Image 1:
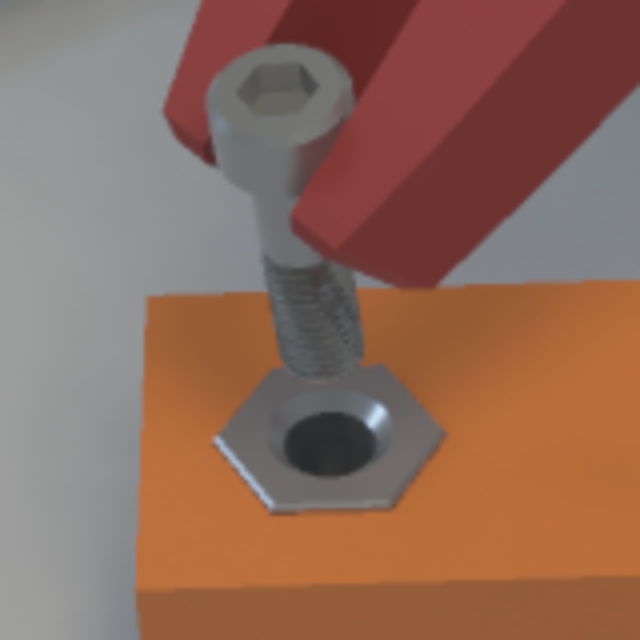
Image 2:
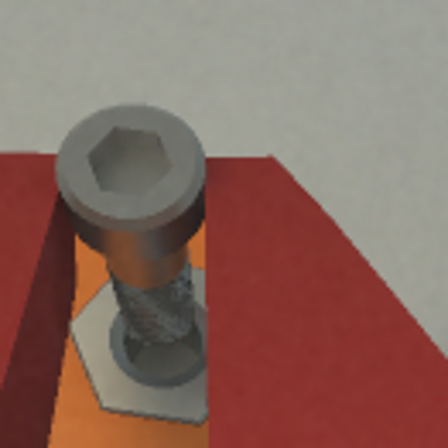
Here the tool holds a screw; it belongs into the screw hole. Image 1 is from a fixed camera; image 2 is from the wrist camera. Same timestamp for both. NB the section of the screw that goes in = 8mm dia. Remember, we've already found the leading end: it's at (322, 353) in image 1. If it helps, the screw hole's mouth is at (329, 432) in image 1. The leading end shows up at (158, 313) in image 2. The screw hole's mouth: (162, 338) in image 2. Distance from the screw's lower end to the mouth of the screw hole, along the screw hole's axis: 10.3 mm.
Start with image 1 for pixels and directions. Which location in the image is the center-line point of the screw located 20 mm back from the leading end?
(297, 202)
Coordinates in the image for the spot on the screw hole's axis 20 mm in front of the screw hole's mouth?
(322, 271)
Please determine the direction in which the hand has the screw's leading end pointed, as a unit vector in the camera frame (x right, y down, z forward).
[0.14, 0.68, 0.72]
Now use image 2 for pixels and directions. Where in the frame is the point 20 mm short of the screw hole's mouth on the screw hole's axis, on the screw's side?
(155, 293)
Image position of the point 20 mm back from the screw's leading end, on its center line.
(143, 233)
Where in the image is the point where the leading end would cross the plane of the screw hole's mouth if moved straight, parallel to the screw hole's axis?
(162, 335)
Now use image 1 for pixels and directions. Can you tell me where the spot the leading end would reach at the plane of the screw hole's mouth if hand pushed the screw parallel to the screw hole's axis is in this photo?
(326, 434)
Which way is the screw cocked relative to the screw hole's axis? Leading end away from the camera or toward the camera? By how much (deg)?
6° away
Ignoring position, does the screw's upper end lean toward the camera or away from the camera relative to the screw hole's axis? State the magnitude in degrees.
6° toward
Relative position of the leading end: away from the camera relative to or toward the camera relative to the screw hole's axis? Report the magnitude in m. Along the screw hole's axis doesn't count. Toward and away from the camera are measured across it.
0.000 m
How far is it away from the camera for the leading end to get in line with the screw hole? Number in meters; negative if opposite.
0.000
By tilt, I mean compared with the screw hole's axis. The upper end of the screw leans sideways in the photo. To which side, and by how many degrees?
Left, 5°
